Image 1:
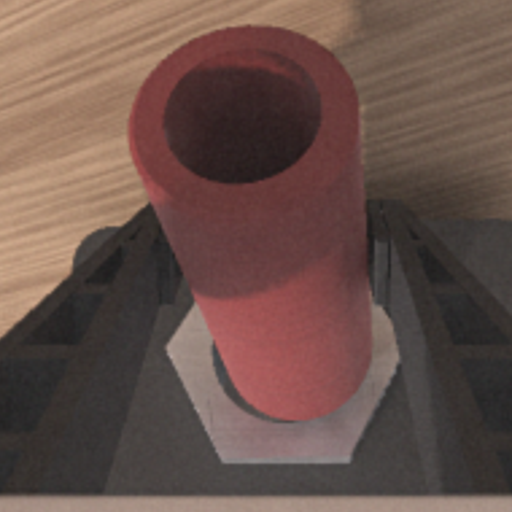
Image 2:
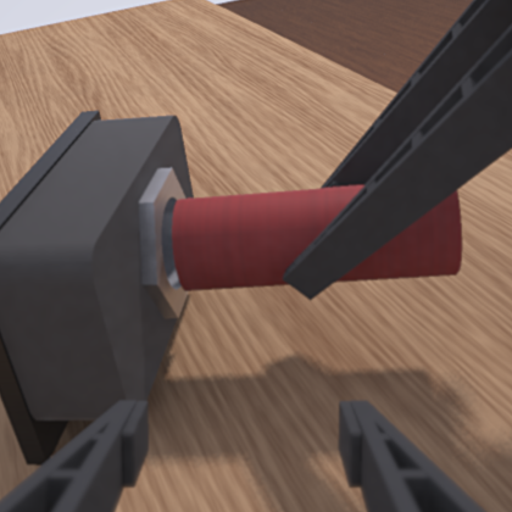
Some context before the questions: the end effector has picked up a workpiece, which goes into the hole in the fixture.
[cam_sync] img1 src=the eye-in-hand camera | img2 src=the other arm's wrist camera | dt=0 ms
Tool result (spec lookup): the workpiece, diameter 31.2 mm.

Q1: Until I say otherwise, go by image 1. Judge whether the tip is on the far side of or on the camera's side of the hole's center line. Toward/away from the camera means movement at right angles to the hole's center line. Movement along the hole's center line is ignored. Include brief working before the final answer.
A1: Image 1: tip at (298, 343), hole at (285, 346)
Image 2: tip at (183, 245), hole at (175, 243)
Let g be the gap along the axis, d the offset away from image 1's camera, and s the offset to the right in image 1
s ≈ 2.7 mm
In image 1 it looks 0.2 mm out along the axis: 0.33 g + 0.94 d - 0.02 s = 0.2
In image 2 it looks 2.8 mm out along the axis: 0.96 g + 0.16 d - 0.22 s = 2.8
Solving: g = 3.7 mm, d = -1.0 mm
=> camera's side
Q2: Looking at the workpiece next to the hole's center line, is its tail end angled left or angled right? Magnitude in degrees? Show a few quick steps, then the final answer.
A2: Tip at (298, 343)
50 mm back along its center line: (273, 240)
If it were straight, that would be at (287, 239)
The difference has a component of 13.9 px left
At about 6.01 px/mm, that's 13.9 / 6.01 = 2.3 mm
Its tail end leans asin(2.3 / 50) = 3° that way, so its tip points right
=> 3 deg left
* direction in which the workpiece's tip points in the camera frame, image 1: [0.09, 0.60, 0.80]
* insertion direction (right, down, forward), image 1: [0.04, 0.60, 0.80]
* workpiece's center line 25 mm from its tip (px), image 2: (257, 240)
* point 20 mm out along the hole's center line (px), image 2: (232, 240)
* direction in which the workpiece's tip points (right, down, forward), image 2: [-0.99, 0.06, 0.13]
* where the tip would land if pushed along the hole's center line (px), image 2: (173, 245)
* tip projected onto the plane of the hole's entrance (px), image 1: (298, 349)
